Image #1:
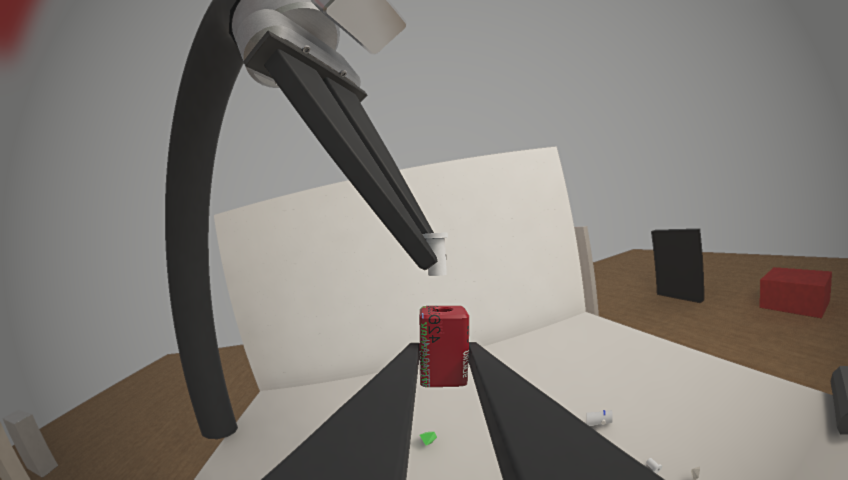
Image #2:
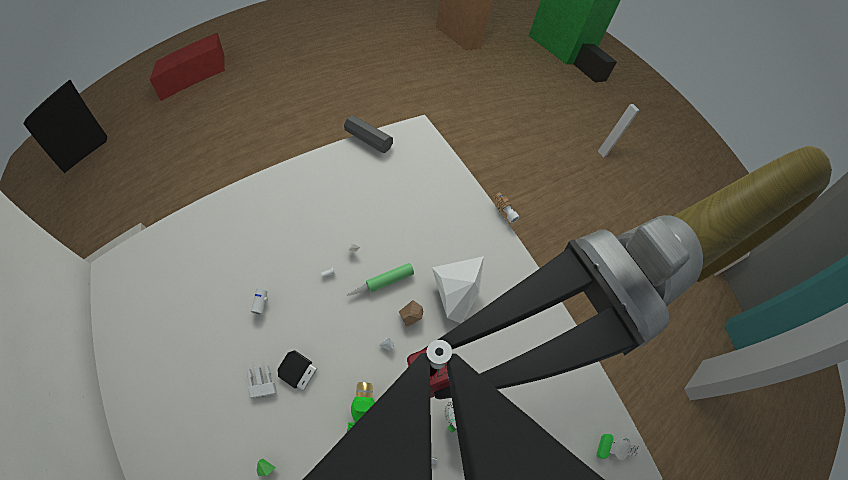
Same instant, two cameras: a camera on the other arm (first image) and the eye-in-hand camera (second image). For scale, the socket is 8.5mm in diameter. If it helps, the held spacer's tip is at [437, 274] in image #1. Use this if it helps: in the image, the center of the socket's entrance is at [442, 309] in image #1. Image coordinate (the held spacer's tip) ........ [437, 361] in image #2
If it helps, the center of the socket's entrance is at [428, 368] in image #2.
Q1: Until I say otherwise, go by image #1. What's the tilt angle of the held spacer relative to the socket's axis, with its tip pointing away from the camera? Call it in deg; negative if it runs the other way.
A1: -1
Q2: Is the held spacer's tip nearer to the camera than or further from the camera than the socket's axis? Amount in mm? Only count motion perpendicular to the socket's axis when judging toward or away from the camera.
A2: 3.6 mm nearer
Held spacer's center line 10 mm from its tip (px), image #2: [438, 355]
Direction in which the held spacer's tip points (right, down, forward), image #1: [0.05, 1.00, 0.00]
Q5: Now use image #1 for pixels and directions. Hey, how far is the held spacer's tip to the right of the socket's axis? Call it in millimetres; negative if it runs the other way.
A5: -2.0
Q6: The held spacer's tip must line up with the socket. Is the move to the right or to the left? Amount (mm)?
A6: 2.0 mm right
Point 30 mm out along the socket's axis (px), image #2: [429, 349]
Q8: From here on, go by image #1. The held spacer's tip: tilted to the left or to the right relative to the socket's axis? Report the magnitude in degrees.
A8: 3° right
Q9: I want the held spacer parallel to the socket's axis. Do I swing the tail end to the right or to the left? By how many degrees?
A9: 3° right
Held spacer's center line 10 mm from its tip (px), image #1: [436, 250]
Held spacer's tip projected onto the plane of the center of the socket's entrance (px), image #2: [436, 369]
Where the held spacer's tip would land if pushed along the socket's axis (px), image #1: [437, 311]
